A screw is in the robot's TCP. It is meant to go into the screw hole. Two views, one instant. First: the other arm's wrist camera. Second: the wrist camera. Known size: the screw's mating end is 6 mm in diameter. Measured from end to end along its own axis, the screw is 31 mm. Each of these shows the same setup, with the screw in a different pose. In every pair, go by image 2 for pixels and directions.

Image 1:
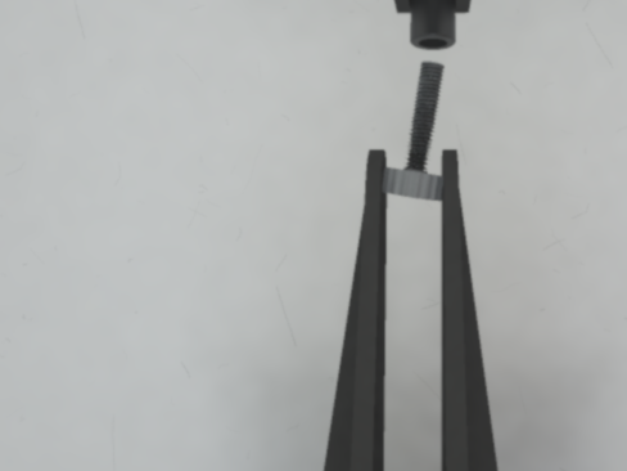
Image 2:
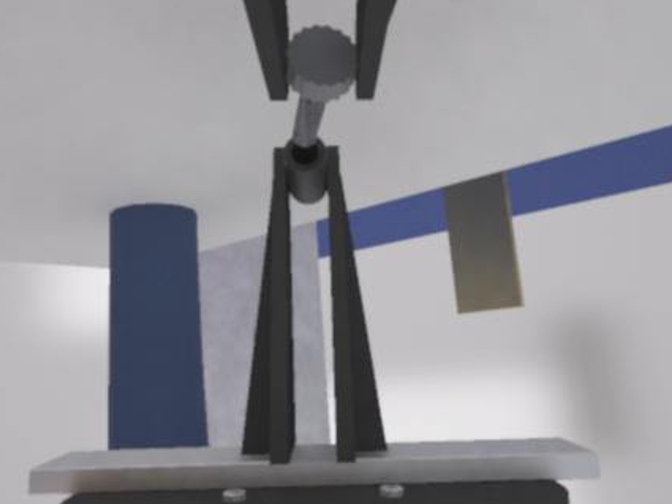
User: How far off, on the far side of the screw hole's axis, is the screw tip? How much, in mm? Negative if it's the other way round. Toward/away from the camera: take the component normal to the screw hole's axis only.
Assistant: +2.2

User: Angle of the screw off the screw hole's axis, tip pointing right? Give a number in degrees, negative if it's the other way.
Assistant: -9

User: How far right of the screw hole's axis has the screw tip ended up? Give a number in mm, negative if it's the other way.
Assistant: +0.2
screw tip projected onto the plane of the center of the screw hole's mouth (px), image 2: (305, 144)

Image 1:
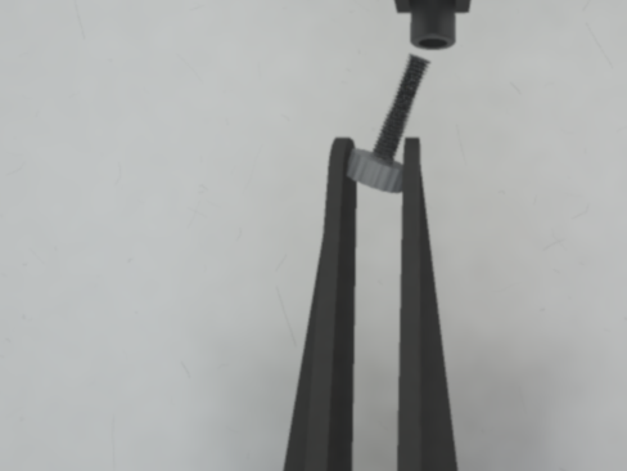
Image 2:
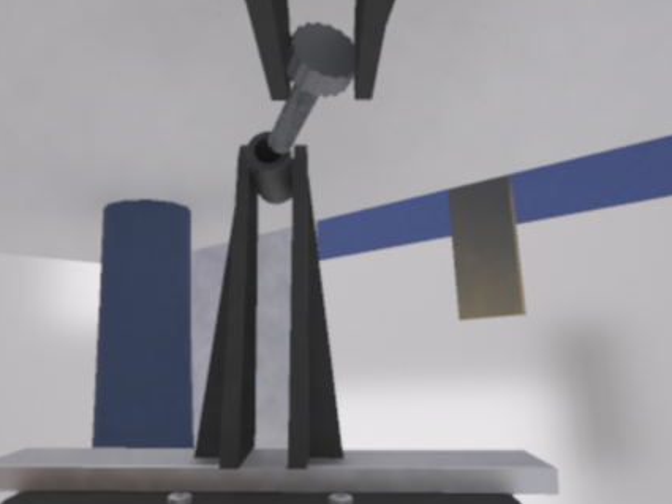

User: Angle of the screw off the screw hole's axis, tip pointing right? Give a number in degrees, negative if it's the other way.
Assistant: -23

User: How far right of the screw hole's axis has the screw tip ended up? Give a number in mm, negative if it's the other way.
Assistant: +3.1
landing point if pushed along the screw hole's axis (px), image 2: (280, 148)
